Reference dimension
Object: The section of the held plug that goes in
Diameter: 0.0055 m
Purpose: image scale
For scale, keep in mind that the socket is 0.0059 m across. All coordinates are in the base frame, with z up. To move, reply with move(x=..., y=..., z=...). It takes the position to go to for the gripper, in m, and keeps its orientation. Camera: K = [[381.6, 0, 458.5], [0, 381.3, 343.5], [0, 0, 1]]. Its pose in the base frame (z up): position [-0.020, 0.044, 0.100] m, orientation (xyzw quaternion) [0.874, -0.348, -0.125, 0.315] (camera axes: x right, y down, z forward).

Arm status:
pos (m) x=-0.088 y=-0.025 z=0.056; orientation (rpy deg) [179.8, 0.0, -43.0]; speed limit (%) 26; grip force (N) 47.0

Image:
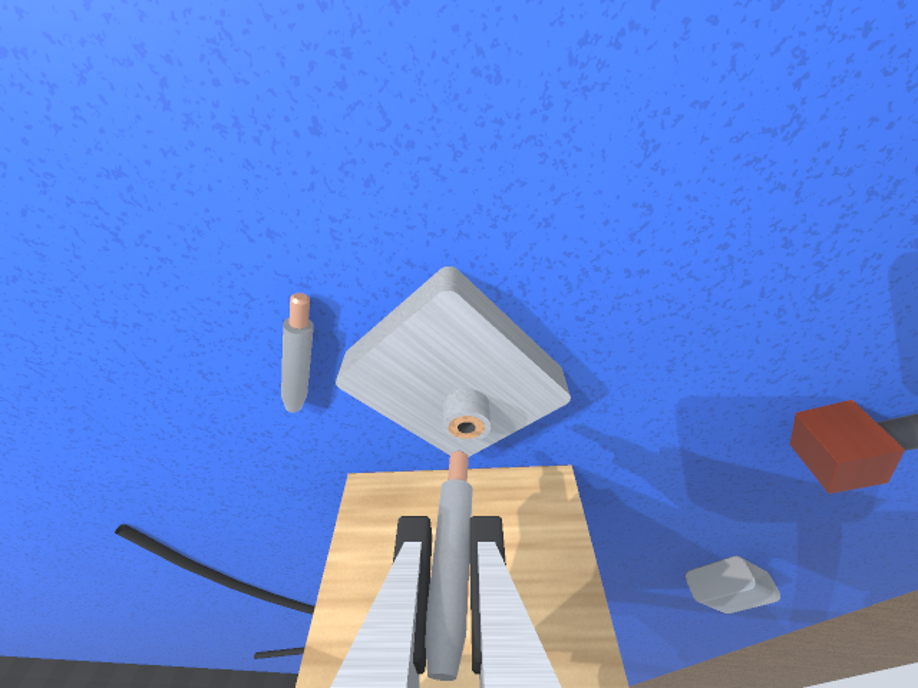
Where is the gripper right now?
x=-0.088 y=-0.025 z=0.056

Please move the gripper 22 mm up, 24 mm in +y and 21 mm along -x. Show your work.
Now at x=-0.088 y=-0.025 z=0.056
Move by x=-0.021 y=0.024 z=0.022
x: -0.088 - 0.021 = -0.109
y: -0.025 + 0.024 = -0.001
z: 0.056 + 0.022 = 0.078
So: move(x=-0.109, y=-0.001, z=0.078)

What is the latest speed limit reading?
26%

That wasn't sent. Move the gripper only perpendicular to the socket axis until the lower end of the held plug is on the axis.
move(x=-0.086, y=-0.027, z=0.056)
